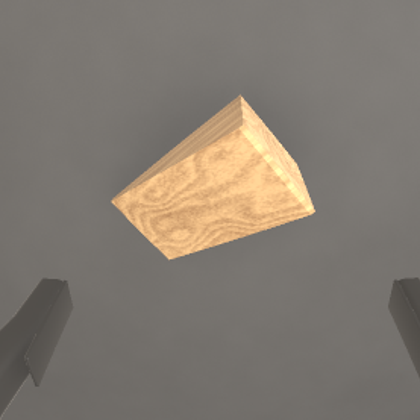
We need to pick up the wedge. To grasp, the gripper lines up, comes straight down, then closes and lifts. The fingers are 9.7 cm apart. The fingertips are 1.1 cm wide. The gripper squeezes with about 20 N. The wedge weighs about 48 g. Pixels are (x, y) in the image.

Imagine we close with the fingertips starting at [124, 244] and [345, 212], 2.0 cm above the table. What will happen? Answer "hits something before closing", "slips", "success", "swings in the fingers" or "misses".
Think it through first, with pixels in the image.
Way in: clear.
The fingers overlap it by 1.4 cm from their tips.
They meet a corner or a slope.
That's too steep for friction to hold.
Answer: slips
